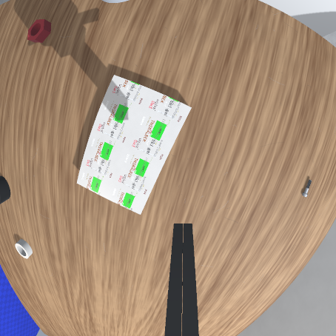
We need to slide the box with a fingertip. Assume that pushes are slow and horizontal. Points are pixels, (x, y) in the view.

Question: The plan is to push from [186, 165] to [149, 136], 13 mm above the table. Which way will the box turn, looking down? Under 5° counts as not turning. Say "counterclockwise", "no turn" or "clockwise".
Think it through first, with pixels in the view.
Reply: In the view, it goes mostly left.
The center of mass is at [128, 146].
The push's line passes above the center of mass.
Pushing left, above the center of mass, turns it counterclockwise.
Answer: counterclockwise
